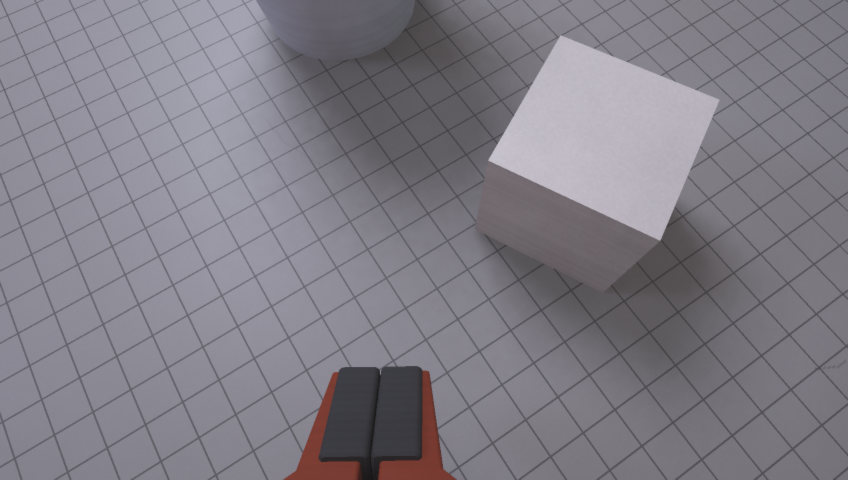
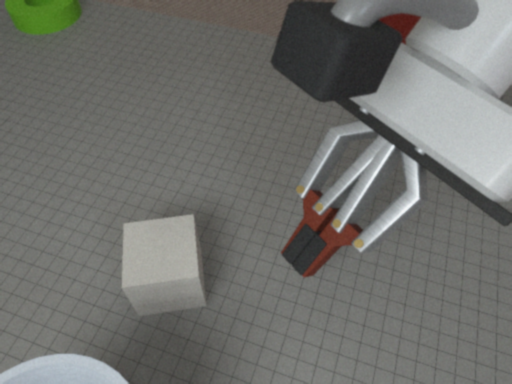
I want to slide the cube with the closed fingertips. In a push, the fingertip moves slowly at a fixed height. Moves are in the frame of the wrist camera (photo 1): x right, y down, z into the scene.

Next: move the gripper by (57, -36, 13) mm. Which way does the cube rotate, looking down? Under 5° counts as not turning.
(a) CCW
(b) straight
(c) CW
a
